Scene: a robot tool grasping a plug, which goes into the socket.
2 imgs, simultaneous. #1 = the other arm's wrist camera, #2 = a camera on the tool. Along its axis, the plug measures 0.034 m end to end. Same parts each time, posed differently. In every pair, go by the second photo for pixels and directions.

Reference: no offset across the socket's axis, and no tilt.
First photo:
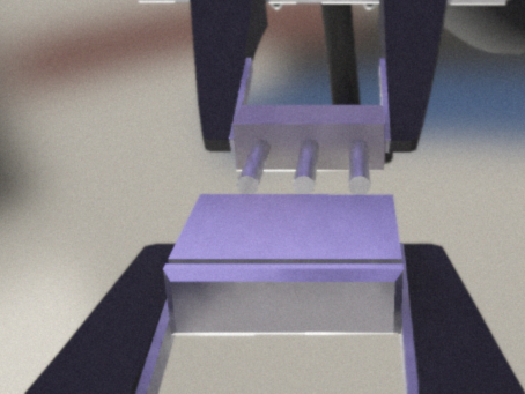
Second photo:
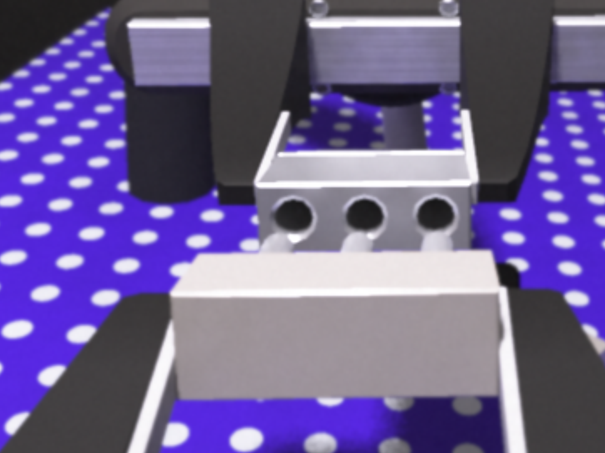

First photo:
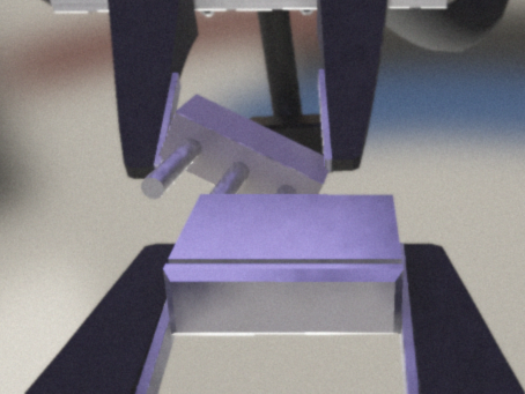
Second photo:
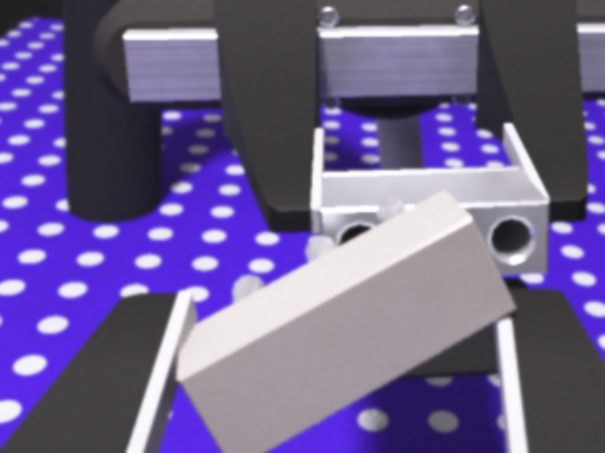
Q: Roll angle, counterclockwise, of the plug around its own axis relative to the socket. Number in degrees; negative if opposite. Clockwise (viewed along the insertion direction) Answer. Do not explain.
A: 25
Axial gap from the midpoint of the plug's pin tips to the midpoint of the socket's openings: 3.3 mm

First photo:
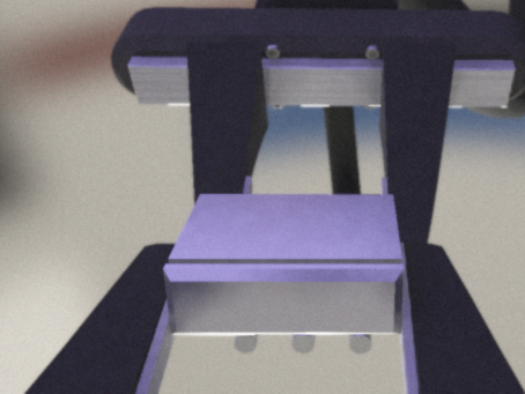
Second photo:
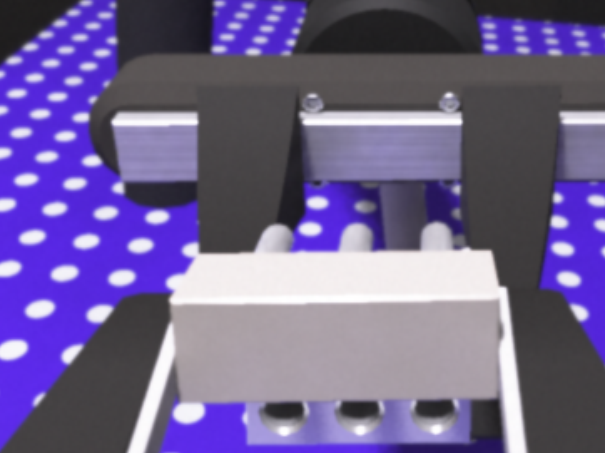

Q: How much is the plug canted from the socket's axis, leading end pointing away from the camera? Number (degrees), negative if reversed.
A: 0

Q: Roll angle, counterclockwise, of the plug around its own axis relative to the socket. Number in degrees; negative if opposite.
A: 0
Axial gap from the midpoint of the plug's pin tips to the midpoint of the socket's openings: 0.2 mm
